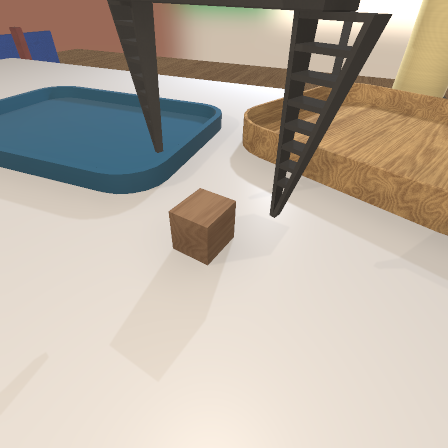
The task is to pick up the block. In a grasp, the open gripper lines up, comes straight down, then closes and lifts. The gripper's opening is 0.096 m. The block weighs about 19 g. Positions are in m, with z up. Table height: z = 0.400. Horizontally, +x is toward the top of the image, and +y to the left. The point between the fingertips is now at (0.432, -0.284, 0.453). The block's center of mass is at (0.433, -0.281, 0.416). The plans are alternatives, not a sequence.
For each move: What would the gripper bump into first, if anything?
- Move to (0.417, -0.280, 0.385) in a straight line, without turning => The table
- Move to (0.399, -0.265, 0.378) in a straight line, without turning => The table
